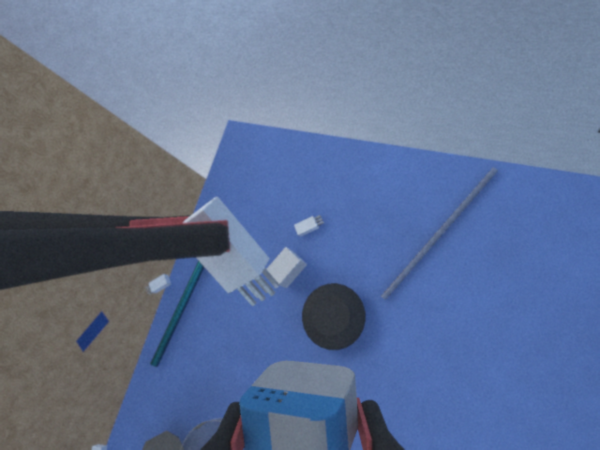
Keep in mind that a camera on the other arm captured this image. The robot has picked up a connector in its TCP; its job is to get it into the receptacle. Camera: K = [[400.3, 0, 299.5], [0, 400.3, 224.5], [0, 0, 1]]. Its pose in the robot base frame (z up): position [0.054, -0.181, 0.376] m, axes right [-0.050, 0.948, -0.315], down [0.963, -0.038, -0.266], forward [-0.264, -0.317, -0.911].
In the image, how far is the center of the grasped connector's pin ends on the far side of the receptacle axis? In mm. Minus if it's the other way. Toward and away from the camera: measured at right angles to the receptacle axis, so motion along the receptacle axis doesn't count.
-1
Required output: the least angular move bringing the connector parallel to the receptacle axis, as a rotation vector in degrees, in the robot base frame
[-12, -17, -26]
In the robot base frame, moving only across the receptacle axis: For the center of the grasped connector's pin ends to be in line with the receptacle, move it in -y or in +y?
-y
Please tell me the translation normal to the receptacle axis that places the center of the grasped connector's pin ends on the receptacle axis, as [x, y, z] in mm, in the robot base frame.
[0.0, -1.7, 0.0]
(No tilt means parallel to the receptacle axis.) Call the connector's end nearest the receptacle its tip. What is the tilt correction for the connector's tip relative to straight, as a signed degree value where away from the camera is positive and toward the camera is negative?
-4°
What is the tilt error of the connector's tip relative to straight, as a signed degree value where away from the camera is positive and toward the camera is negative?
+4°
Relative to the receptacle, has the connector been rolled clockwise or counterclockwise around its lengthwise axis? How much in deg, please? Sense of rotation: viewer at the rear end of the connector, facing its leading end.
Clockwise, 1°
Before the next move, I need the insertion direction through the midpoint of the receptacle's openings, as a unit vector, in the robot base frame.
[0.91, 0.00, -0.41]
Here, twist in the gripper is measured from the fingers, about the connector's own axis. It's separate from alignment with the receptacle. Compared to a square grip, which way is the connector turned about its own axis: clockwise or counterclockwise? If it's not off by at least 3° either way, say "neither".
Clockwise
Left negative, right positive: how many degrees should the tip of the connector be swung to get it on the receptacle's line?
-33°
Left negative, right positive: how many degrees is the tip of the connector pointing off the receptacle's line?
33°
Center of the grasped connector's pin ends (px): (265, 295)
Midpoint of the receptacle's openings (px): (270, 395)
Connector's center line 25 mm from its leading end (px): (203, 223)
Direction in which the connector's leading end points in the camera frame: [0.61, 0.76, 0.22]
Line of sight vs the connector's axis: 73°
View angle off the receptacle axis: 60°
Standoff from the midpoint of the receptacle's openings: 29 mm
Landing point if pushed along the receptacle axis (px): (275, 395)
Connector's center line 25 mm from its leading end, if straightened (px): (256, 201)
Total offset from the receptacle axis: 2 mm
